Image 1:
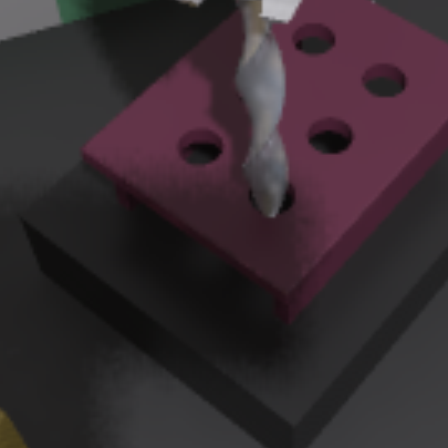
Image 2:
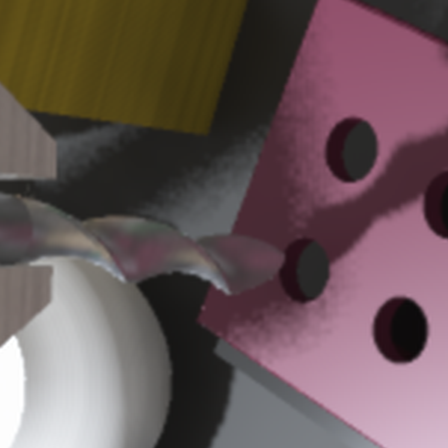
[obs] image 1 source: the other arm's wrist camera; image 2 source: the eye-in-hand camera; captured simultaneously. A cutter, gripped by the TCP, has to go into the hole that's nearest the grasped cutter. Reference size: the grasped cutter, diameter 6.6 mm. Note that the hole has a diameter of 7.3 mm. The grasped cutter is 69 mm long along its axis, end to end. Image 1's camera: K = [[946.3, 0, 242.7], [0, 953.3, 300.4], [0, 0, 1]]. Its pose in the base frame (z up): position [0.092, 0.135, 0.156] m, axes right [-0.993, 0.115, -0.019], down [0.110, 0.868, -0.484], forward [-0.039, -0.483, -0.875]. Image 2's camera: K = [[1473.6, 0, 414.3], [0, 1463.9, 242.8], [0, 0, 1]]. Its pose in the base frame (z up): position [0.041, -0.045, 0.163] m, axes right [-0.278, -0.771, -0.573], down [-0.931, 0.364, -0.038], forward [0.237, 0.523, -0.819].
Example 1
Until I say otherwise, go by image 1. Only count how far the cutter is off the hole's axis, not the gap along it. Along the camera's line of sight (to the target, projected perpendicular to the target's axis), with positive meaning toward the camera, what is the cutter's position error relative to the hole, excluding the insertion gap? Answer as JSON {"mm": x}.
{"mm": 3}
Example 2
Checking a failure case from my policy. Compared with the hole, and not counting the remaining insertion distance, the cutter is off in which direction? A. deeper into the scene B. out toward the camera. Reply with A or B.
B
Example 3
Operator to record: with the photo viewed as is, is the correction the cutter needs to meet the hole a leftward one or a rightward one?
Rightward
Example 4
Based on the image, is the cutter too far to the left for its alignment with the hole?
Yes
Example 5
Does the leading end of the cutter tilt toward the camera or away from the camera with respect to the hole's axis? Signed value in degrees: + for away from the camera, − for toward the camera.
-5.7
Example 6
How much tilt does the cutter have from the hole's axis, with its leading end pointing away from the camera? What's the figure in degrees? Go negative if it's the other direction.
-5.7
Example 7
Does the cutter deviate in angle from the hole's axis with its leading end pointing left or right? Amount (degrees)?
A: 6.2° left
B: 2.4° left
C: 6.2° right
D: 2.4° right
D
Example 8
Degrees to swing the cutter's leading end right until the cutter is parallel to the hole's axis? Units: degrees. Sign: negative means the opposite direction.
-2.4
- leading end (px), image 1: [266, 201]
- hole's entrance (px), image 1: [272, 194]
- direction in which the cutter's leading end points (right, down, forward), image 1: [0.06, 0.57, 0.82]
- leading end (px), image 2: [262, 269]
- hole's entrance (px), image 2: [304, 270]
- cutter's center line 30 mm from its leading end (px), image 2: [73, 241]
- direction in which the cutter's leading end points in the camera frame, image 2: [0.50, 0.10, 0.86]
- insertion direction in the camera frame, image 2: [0.57, 0.04, 0.82]
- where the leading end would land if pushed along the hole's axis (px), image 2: [280, 269]
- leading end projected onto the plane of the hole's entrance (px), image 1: [266, 213]
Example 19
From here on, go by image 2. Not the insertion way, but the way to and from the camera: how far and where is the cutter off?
3 mm too far from the camera
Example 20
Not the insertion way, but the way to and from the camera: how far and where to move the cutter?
3 mm closer to the camera
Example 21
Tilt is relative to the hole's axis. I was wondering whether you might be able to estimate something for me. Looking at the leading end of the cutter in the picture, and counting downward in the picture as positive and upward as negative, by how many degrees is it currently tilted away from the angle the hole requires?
+3.7°
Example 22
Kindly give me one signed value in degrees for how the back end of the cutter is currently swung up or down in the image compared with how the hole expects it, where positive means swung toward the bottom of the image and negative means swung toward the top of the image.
-3.7°
